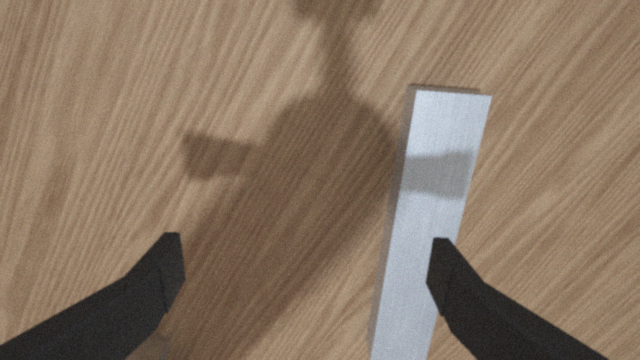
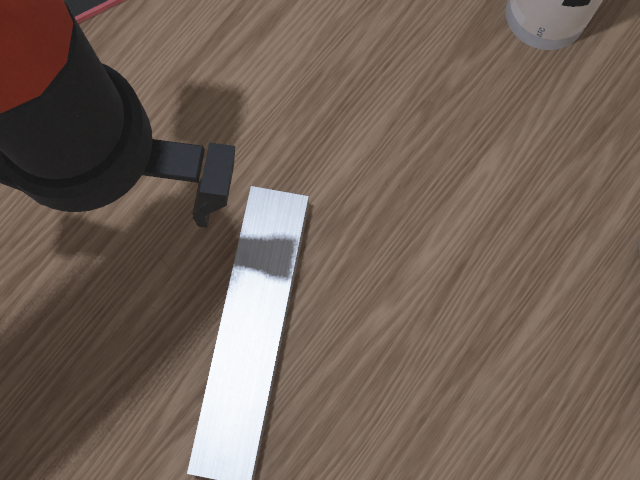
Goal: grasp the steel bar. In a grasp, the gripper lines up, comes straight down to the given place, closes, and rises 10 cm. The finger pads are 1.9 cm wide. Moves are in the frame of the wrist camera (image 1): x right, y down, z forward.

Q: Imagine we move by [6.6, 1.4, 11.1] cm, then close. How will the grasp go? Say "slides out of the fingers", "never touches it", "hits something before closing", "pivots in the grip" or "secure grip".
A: secure grip

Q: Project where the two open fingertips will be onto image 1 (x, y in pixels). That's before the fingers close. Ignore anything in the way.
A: [350, 241] and [479, 243]

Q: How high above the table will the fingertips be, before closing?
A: 1.1 cm
